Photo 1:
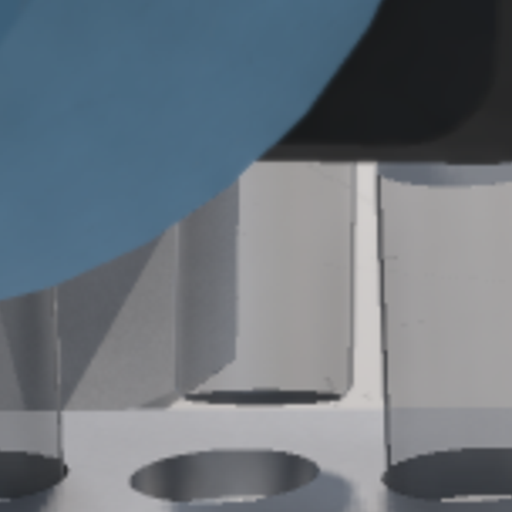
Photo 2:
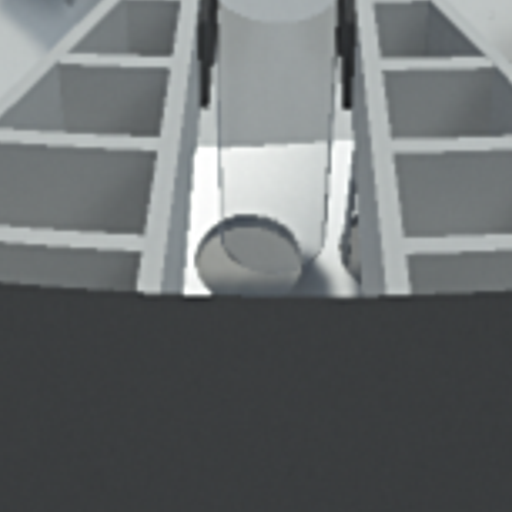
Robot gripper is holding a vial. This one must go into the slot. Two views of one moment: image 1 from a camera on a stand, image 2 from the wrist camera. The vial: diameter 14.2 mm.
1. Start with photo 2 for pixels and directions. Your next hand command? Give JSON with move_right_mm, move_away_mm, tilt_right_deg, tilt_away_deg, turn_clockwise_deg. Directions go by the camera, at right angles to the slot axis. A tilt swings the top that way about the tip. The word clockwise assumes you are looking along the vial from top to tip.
{"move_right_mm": -3.4, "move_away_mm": -0.1, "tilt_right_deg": -1, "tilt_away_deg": -10, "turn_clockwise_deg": 0}
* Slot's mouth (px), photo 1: (224, 475)
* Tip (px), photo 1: (263, 397)
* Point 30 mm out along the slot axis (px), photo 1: (209, 105)
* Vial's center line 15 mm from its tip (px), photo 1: (266, 207)
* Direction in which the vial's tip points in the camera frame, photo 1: [-0.01, 1.00, -0.02]
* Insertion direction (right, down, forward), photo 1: [0.01, 0.99, 0.16]
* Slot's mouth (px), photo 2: (248, 259)
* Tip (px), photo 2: (272, 237)
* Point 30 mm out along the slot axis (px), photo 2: (245, 146)
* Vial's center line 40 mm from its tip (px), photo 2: (276, 18)
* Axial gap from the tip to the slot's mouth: 6.4 mm
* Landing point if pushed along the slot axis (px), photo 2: (272, 258)
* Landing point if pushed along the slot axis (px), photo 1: (266, 475)

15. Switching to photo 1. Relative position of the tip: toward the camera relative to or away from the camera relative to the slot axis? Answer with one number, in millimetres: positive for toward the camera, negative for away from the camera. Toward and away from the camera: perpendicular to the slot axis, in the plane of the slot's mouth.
0.7
